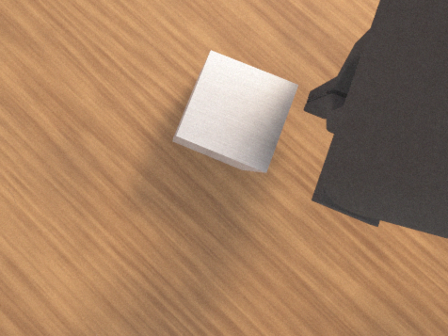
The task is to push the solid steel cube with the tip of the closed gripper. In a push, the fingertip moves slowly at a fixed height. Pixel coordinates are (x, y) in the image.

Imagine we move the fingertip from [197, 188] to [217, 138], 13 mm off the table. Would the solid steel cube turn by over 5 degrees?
No.

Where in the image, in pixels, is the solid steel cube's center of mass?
[228, 116]

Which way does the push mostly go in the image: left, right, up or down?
up
